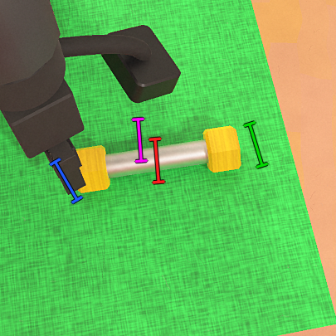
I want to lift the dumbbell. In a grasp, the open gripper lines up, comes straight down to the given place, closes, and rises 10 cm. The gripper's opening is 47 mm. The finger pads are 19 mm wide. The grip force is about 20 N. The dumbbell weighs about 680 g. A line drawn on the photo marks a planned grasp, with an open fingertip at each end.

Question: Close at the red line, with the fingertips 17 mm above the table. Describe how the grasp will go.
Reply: It's held firmly, and lifts cleanly.
